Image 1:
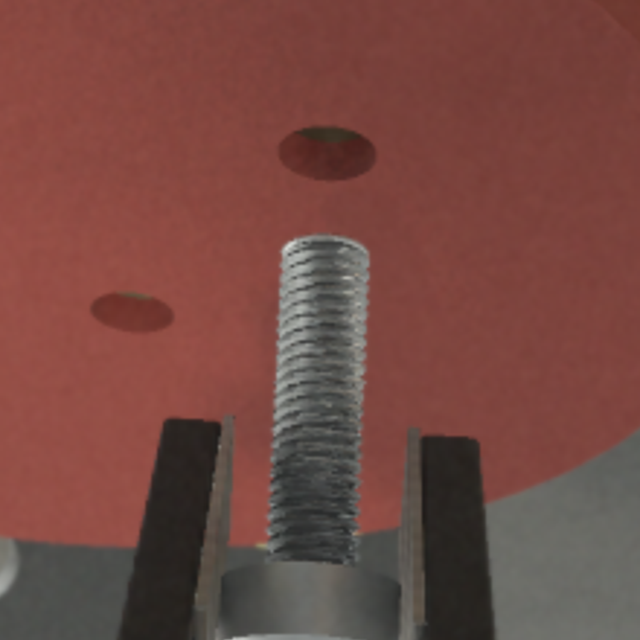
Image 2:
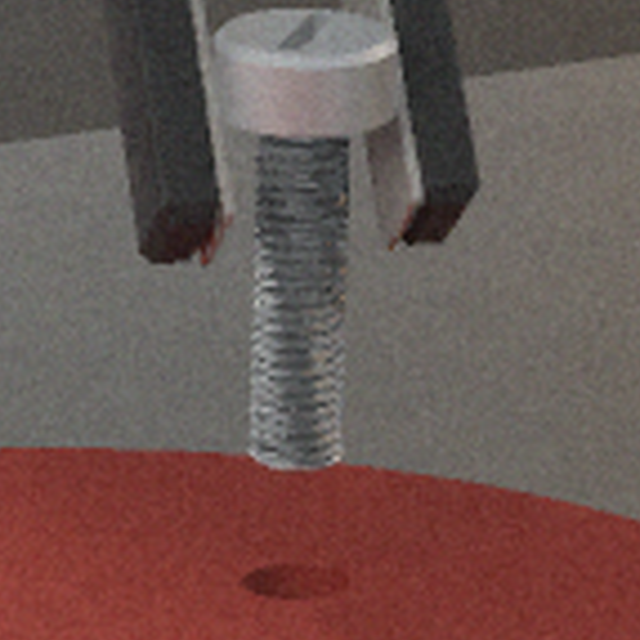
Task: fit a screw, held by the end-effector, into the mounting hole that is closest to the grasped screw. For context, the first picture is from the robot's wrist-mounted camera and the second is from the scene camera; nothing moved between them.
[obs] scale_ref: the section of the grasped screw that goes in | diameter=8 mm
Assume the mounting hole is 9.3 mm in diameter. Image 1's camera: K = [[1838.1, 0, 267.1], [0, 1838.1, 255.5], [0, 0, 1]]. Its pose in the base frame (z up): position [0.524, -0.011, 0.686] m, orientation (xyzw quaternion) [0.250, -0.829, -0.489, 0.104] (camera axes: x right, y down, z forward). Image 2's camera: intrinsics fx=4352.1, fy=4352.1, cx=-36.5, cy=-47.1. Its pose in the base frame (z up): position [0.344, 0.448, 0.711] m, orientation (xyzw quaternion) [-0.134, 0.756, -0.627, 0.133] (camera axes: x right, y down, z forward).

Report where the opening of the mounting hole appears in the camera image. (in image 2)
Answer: (295, 581)
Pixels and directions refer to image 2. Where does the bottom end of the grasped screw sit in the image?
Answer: (295, 455)
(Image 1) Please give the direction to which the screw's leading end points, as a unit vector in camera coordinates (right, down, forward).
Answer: [0.05, -0.91, 0.41]
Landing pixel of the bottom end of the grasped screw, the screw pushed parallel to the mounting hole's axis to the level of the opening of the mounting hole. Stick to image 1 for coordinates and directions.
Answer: (332, 150)
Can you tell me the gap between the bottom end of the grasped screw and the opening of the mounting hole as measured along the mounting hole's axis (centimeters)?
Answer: 1.08 cm
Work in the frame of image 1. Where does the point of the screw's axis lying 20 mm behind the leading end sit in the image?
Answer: (316, 463)
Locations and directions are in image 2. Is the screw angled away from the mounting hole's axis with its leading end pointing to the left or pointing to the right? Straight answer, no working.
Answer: Left
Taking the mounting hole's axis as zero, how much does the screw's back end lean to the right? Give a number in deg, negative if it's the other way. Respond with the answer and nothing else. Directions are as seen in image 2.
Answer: 2
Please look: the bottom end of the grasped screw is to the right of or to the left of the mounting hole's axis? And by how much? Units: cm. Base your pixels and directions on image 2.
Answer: Right, 0.03 cm
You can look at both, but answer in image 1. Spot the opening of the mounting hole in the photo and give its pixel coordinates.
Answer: (327, 154)
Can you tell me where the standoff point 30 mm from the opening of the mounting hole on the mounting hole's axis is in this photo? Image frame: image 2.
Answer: (288, 235)
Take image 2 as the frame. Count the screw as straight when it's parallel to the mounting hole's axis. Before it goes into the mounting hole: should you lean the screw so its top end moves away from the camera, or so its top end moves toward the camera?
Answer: away
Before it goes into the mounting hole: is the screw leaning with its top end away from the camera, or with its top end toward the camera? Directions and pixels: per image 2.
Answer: toward
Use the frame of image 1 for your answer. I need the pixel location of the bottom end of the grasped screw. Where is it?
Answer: (325, 250)
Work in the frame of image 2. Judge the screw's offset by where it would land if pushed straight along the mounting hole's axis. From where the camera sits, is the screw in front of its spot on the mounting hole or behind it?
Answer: behind
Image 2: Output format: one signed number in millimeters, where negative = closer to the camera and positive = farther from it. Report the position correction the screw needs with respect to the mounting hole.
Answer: -0.8
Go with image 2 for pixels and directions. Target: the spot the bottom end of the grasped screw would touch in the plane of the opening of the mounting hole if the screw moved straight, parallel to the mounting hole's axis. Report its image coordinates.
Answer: (298, 578)
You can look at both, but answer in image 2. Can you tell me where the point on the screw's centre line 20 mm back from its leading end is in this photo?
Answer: (301, 230)
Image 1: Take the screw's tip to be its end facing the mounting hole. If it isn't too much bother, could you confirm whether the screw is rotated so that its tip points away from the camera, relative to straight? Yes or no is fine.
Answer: No
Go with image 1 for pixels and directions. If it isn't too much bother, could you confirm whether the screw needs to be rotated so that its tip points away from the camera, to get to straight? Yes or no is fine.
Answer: Yes
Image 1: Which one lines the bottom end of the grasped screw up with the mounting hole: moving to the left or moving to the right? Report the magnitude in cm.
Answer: Left, 0.04 cm
